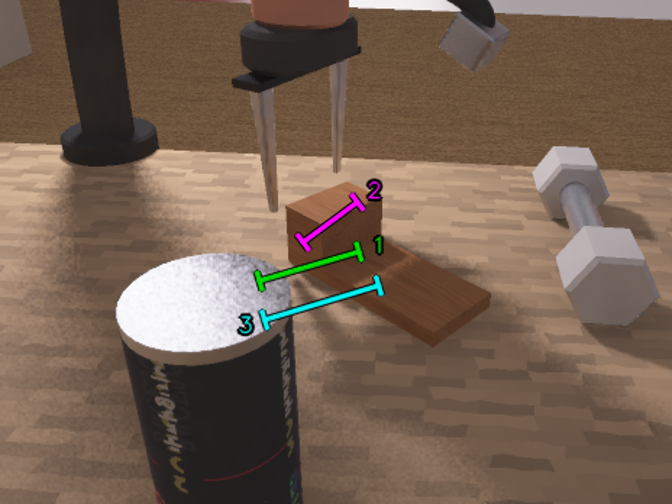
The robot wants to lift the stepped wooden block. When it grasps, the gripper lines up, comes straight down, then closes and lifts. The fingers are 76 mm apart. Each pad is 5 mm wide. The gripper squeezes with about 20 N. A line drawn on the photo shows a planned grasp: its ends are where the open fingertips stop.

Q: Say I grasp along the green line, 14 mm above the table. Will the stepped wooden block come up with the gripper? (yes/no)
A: no
